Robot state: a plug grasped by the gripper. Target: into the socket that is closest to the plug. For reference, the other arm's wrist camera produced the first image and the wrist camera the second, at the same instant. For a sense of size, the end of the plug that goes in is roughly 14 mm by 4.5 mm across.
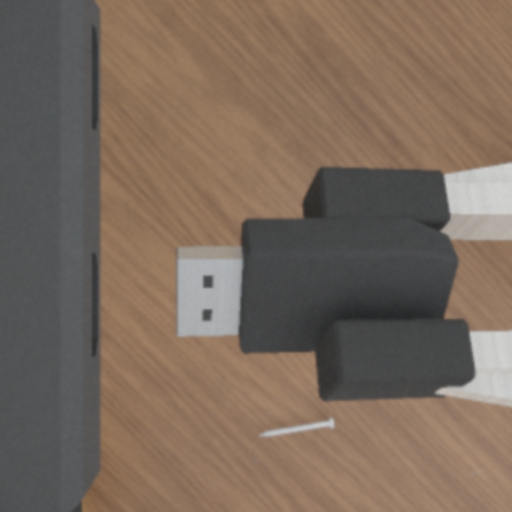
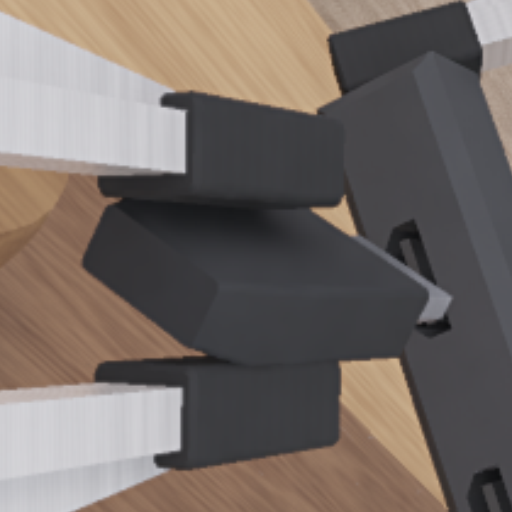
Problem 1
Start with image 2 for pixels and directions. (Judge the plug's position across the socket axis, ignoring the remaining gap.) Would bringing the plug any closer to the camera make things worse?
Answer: Yes
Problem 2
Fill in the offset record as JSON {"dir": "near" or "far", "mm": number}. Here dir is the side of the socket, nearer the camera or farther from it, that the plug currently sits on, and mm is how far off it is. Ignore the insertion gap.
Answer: {"dir": "near", "mm": 4.2}
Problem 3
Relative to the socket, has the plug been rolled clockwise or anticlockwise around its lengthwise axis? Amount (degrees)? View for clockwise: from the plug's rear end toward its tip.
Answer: Anticlockwise, 38°
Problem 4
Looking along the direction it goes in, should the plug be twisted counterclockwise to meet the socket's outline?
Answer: No.
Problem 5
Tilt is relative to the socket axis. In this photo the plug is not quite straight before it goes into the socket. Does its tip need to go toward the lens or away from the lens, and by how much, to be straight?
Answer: Away from the lens, 4°
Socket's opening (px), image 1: [95, 304]
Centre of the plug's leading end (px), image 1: [176, 288]
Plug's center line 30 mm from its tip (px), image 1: [386, 285]
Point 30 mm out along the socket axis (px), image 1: [305, 303]
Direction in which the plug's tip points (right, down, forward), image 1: [-0.99, 0.01, -0.15]
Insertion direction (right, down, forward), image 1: [-1.00, 0.00, -0.06]
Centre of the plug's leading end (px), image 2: [398, 283]
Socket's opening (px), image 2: [415, 281]
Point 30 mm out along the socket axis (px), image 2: [273, 264]
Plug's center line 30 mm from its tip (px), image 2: [216, 276]
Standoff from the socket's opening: 11.7 mm
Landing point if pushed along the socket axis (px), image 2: [445, 288]
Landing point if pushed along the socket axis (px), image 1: [90, 288]
